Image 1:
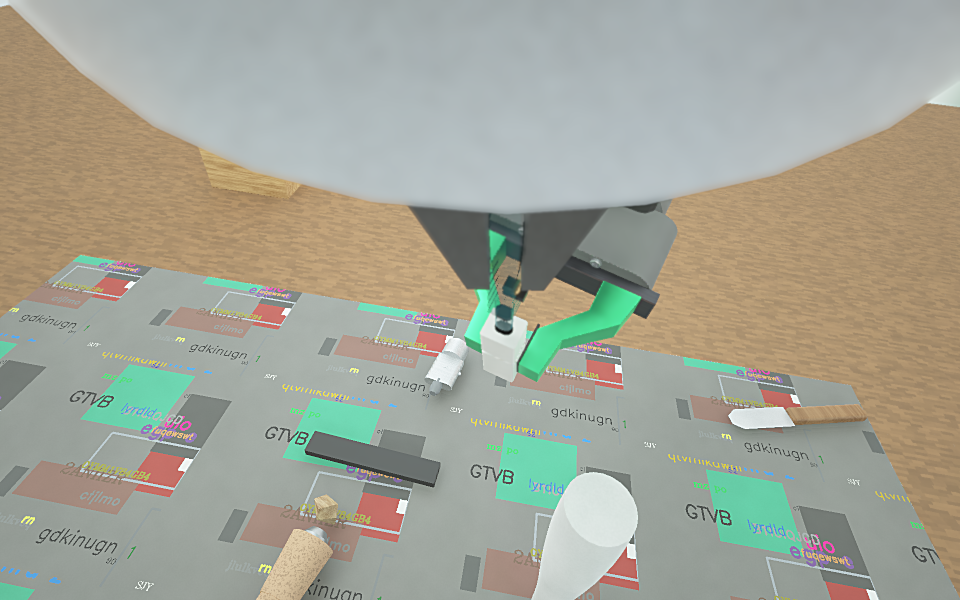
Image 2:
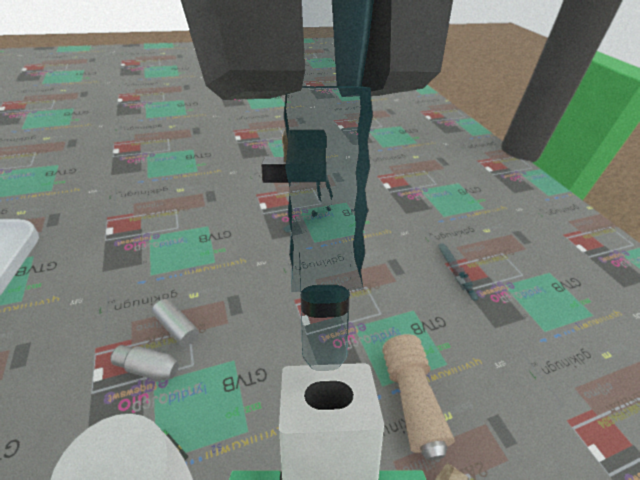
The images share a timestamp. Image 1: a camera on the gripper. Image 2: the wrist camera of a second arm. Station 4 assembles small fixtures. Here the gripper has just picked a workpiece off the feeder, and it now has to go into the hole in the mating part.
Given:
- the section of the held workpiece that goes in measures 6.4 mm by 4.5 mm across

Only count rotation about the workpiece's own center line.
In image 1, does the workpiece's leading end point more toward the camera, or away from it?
Away

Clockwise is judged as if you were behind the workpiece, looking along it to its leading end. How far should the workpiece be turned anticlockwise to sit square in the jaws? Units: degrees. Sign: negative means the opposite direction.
+24

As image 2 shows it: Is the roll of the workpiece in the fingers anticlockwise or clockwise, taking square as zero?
Clockwise

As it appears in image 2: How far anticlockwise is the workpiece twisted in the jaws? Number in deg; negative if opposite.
-24
